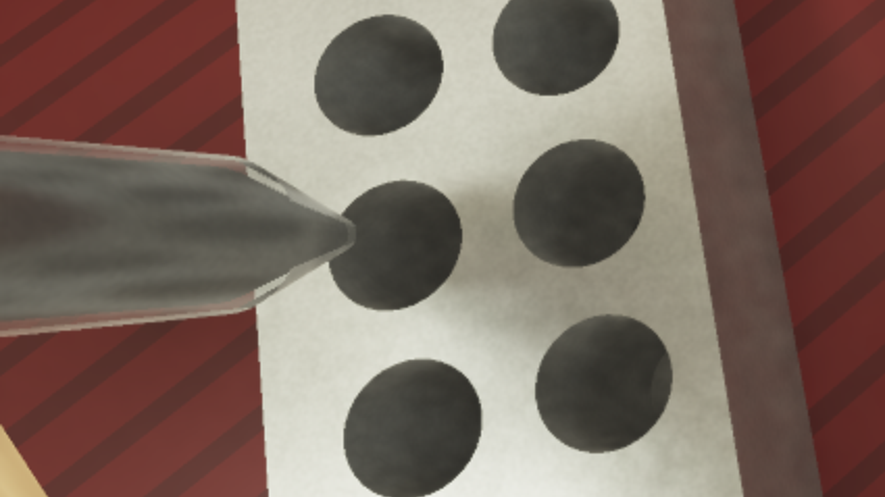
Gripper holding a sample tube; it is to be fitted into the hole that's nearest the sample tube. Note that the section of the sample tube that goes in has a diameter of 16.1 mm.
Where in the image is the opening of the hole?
[395, 244]

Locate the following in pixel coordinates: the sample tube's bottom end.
[339, 234]

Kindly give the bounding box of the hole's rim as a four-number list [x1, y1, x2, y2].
[328, 180, 462, 310]

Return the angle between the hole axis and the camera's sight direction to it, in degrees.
38.4

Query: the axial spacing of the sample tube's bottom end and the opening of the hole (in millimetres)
8.4

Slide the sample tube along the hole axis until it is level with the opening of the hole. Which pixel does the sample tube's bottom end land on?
[393, 246]

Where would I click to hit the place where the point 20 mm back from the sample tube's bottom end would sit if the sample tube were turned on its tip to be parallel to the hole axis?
[168, 195]

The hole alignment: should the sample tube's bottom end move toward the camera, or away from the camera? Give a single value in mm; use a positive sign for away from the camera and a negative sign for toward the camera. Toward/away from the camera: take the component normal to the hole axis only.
-0.1

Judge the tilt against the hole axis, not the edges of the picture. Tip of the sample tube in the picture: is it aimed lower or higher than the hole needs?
higher

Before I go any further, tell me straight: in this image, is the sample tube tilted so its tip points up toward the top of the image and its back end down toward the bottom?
Yes

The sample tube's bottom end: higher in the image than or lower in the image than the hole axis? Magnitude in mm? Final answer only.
0.2 mm lower

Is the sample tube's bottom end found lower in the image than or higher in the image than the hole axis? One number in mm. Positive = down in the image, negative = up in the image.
0.2
